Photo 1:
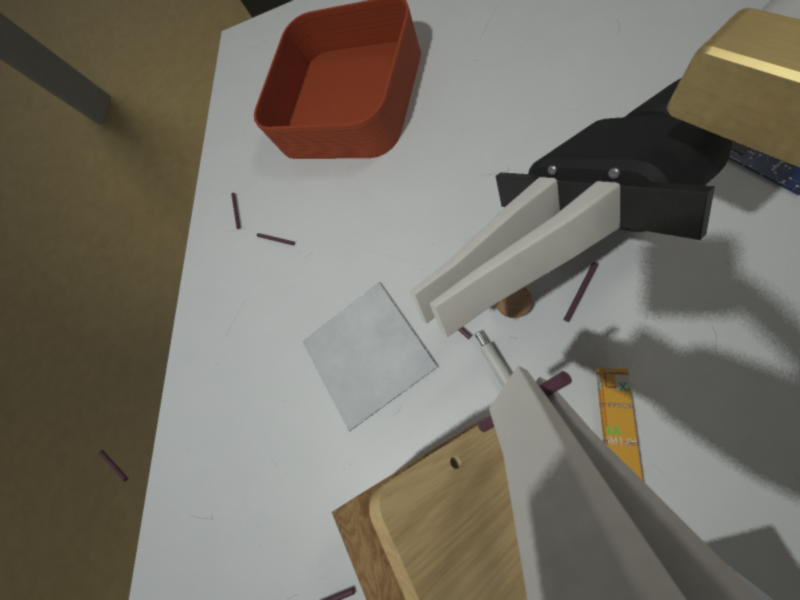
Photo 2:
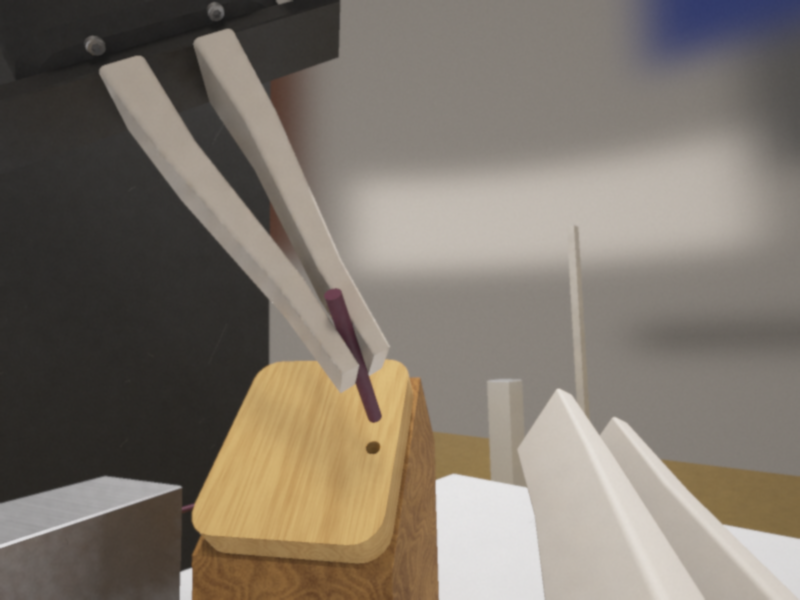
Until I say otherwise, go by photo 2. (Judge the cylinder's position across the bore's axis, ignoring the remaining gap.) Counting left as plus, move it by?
3.6 mm
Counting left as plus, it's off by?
-3.6 mm
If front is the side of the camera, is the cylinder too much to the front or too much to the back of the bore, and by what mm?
Too much to the front, 6.9 mm.
